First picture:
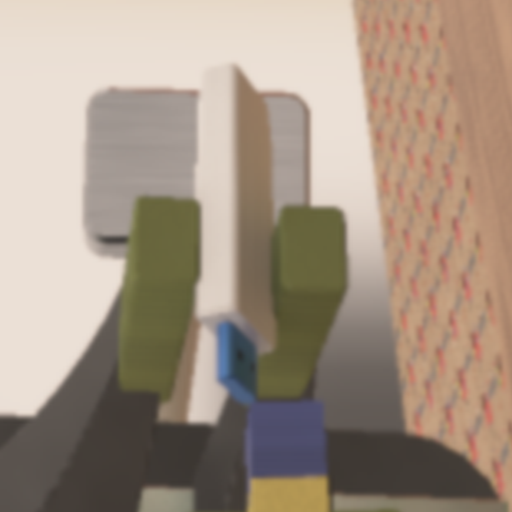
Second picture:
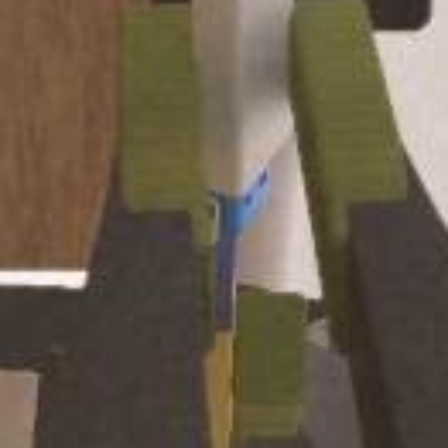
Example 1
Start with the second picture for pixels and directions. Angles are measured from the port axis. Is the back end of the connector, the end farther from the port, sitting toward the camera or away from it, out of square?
Toward the camera
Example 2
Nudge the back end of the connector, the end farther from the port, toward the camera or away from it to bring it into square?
Away from it
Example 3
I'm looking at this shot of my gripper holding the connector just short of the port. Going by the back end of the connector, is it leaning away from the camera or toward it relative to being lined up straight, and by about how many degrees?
Toward the camera, 6°
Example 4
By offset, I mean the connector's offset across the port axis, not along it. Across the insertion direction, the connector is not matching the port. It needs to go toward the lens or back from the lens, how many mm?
Back from the lens, 5.1 mm.
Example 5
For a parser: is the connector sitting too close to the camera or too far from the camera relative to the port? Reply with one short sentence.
It is too close to the camera.
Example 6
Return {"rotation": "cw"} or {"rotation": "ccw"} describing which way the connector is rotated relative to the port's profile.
{"rotation": "cw"}
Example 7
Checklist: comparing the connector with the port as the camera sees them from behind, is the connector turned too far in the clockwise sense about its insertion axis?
Yes
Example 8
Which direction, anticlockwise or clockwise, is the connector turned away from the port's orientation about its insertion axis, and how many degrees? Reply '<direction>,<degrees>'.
clockwise,24
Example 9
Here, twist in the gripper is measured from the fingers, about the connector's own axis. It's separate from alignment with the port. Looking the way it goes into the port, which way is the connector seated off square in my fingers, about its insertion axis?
Clockwise
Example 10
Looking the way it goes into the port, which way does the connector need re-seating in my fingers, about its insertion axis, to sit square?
Counterclockwise
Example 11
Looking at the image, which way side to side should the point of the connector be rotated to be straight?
Left
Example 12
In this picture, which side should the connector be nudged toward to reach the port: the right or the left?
It should be nudged toward the left.
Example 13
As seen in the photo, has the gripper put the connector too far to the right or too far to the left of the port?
It has put it too far to the right.
